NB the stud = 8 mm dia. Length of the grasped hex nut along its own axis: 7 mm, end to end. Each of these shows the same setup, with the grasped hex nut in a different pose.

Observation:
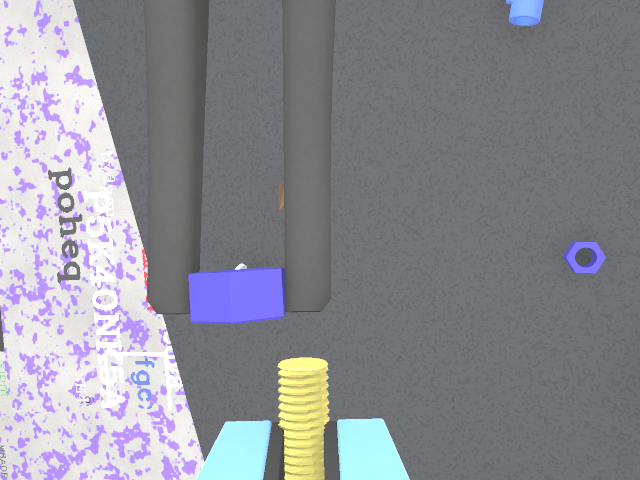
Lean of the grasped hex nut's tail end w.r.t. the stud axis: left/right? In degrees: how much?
Left, 2.3°

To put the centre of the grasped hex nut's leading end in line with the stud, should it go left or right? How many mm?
Right, 8.9 mm

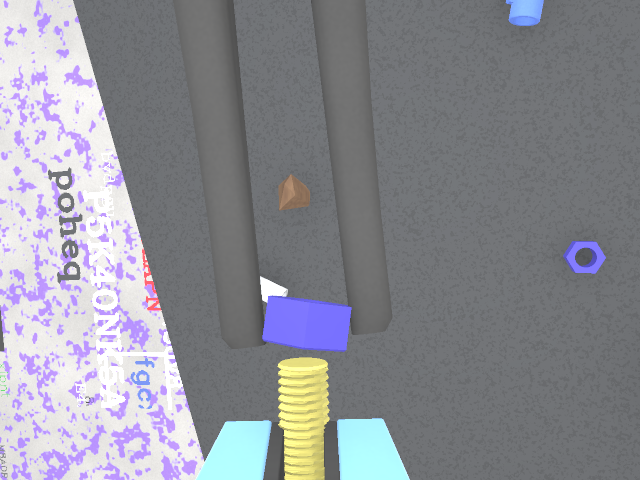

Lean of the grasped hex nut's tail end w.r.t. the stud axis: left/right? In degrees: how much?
Right, 8.7°

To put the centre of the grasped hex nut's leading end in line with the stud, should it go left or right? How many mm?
Left, 0.3 mm

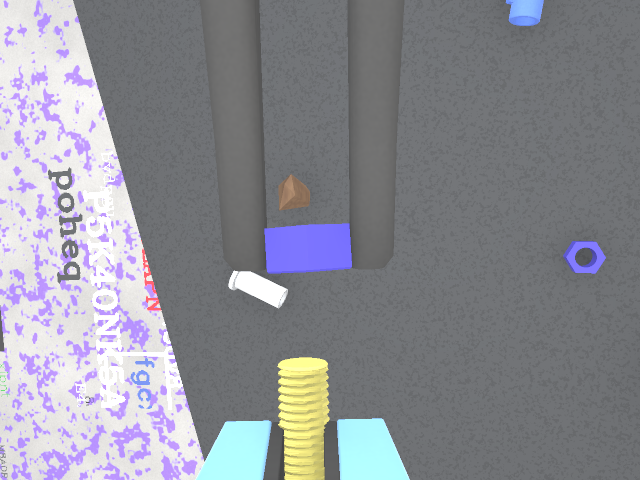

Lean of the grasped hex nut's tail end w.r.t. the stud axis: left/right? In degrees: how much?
Left, 2.4°

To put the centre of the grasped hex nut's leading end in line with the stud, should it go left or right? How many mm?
Left, 1.4 mm

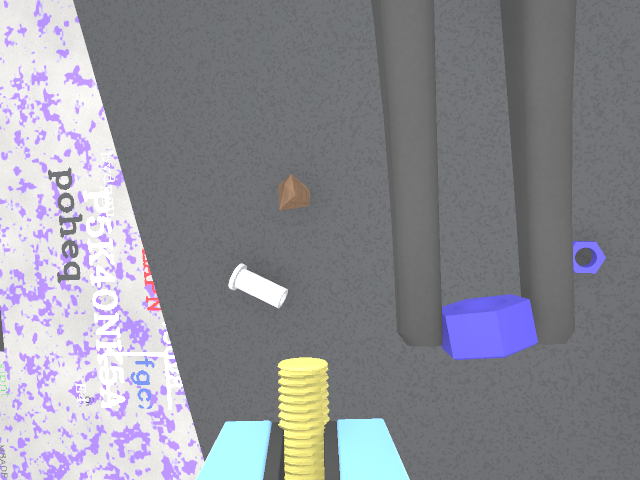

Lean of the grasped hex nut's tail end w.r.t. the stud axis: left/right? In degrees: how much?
Left, 9.6°

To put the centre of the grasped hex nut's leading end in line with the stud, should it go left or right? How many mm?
Left, 28.5 mm

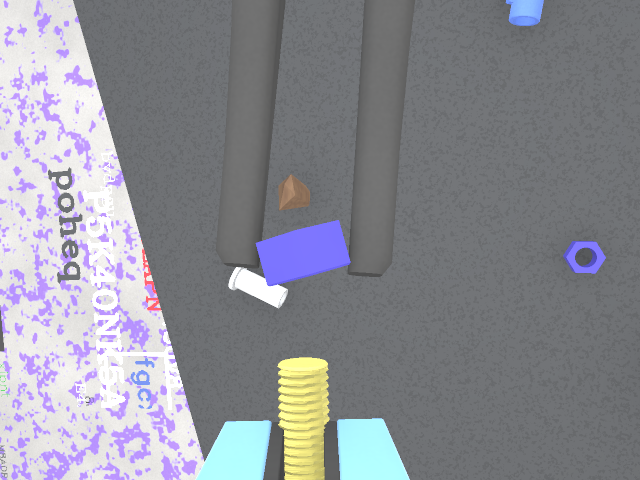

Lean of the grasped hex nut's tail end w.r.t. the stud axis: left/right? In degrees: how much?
Left, 14.4°

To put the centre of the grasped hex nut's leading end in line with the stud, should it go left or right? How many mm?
Left, 1.4 mm

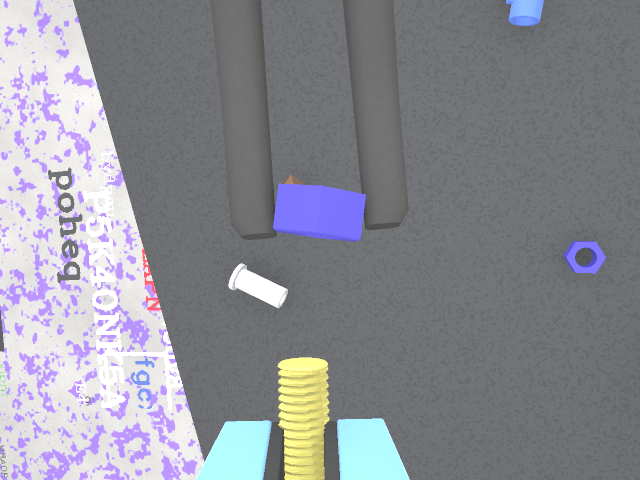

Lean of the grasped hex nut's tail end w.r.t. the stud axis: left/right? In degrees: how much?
Right, 8.2°

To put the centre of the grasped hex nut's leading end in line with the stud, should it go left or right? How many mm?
Left, 2.5 mm

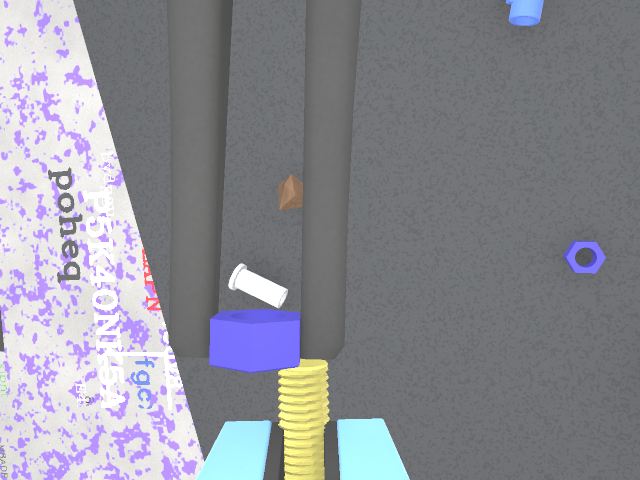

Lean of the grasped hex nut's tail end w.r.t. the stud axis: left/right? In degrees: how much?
Right, 1.8°

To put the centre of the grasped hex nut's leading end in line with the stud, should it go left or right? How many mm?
Right, 6.9 mm
